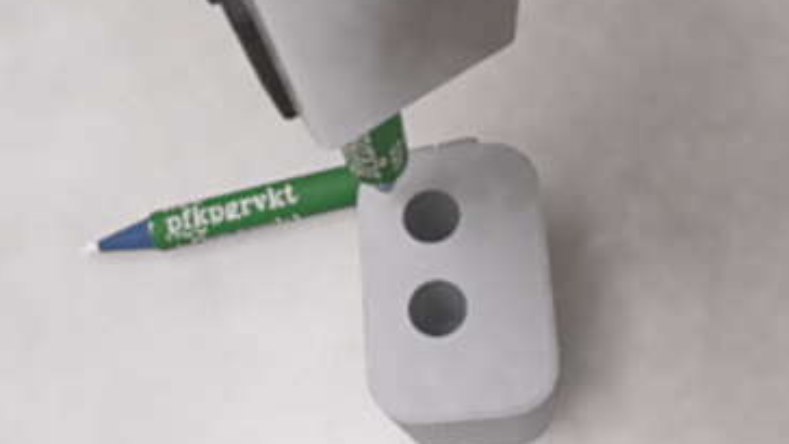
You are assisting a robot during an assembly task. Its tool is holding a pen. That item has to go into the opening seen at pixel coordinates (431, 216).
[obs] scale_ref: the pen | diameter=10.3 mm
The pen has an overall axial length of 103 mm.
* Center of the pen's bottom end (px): (387, 194)
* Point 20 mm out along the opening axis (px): (417, 174)
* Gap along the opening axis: 4.7 mm
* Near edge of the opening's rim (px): (440, 242)

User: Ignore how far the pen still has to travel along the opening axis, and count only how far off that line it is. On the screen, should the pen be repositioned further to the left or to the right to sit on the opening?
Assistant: It should be repositioned further to the right.

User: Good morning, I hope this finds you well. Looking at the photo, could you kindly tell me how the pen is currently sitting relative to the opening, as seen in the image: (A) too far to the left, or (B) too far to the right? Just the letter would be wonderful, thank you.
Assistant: A

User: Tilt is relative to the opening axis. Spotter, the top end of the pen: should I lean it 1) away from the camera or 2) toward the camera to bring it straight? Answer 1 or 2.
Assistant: 1

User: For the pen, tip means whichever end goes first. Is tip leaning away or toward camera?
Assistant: away

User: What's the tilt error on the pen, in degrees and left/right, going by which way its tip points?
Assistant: 2° left

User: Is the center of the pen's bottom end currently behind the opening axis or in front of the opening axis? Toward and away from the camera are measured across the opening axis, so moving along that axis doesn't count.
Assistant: Behind
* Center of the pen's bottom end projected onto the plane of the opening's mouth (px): (391, 203)
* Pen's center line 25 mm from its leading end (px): (375, 148)
